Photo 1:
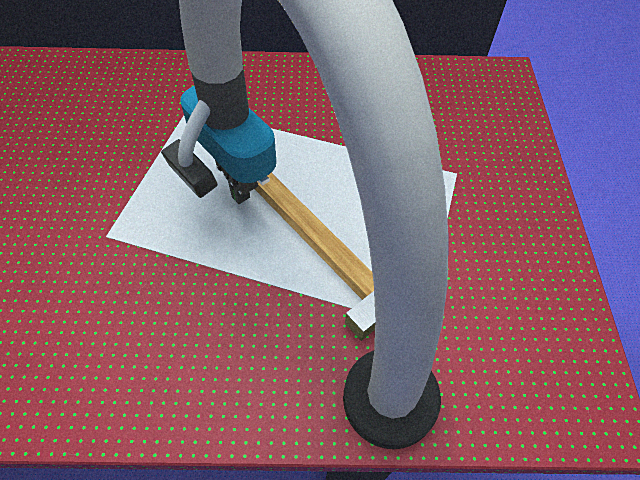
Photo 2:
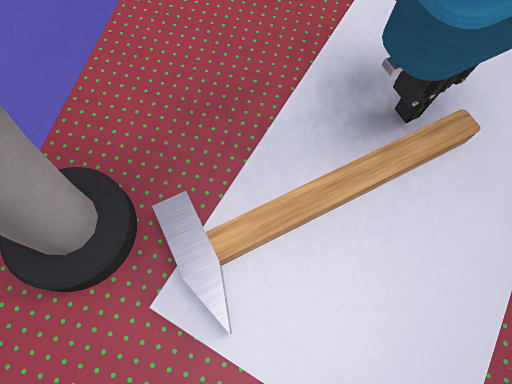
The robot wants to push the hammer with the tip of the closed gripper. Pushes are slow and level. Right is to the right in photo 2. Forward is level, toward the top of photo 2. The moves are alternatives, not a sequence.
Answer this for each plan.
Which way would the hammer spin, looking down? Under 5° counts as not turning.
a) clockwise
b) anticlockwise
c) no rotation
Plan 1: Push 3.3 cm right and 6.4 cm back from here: a
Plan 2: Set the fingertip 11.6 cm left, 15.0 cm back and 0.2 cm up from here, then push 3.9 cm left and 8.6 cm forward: b
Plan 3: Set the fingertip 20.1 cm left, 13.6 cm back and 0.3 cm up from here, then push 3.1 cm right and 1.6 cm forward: c
